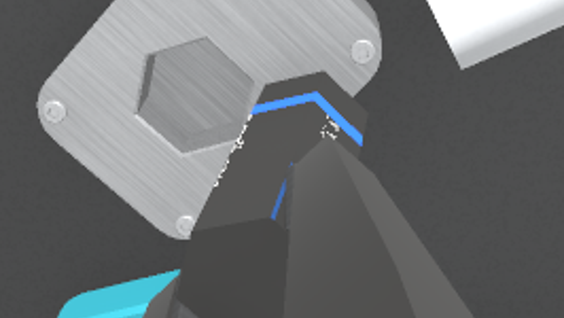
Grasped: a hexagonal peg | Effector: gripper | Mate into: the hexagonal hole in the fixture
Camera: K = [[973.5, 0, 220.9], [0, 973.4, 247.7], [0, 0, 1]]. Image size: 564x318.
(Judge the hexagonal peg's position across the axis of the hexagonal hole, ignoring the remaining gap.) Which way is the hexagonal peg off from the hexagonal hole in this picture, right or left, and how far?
Right, 24.8 mm
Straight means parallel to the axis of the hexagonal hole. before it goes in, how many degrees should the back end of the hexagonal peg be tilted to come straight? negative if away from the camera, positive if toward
+5°
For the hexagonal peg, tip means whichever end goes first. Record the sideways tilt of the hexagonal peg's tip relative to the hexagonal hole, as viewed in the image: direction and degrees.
Right, 5°
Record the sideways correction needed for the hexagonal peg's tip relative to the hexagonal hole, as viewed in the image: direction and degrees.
Left, 5°
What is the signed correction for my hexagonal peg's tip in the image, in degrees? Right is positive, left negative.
-5°
